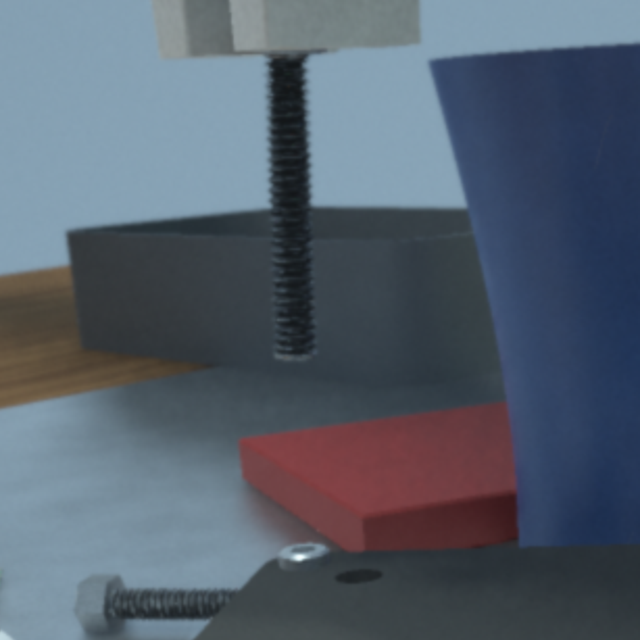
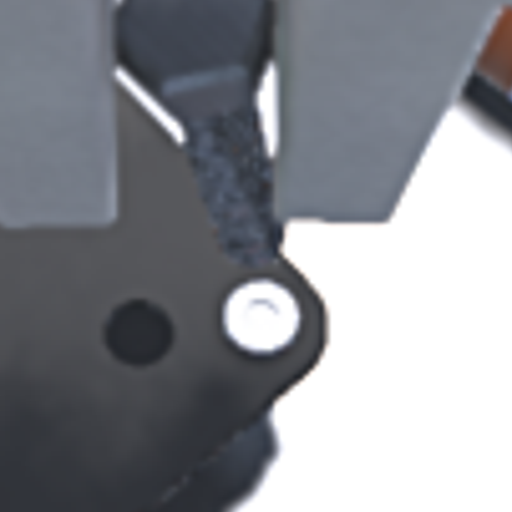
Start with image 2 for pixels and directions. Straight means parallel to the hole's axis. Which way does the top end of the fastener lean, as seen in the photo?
Left
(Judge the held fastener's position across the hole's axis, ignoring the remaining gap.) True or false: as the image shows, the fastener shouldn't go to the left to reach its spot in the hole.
False
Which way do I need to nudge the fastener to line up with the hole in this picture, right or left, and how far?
Left, 8.2 mm
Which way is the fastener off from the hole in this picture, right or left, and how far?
Right, 8.2 mm
